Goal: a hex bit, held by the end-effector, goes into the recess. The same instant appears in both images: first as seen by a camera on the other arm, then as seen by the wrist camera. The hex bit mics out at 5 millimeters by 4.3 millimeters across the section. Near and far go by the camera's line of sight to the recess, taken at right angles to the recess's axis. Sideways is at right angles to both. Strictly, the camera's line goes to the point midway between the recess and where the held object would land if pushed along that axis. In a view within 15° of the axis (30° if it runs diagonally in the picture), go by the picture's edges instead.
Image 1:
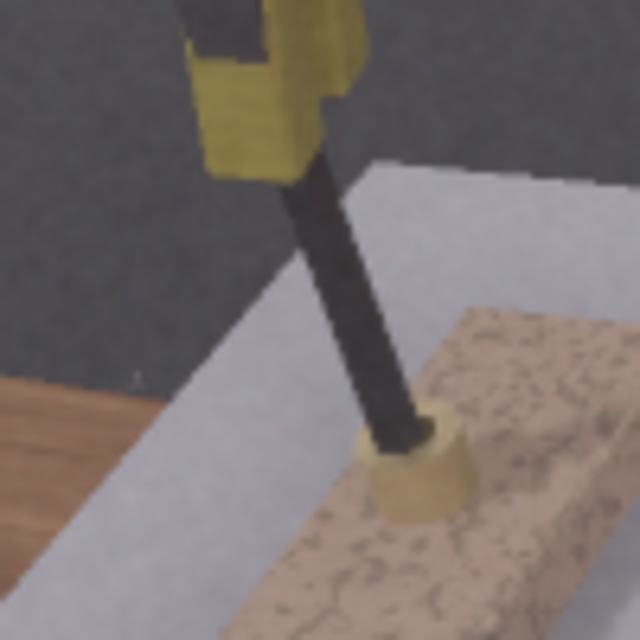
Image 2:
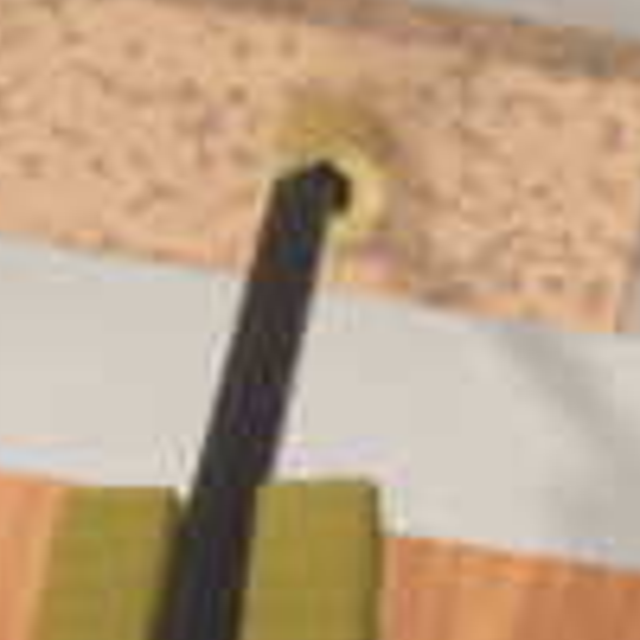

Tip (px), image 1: [399, 439]
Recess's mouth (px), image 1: [407, 433]
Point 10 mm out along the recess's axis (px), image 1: [376, 348]
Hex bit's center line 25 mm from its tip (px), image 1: [319, 219]
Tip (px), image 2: [304, 191]
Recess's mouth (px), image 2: [320, 191]
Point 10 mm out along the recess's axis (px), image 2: [303, 266]
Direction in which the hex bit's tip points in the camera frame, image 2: [-0.01, -0.41, 0.91]
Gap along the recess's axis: 0.4 mm
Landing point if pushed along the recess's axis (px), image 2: [304, 188]
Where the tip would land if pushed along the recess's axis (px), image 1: [400, 442]

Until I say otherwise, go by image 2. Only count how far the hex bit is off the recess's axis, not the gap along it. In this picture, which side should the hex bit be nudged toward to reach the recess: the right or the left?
It should be nudged toward the right.

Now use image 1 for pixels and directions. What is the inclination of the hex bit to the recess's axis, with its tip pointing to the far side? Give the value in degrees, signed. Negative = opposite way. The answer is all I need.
0.1

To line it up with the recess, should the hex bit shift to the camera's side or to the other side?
the other side
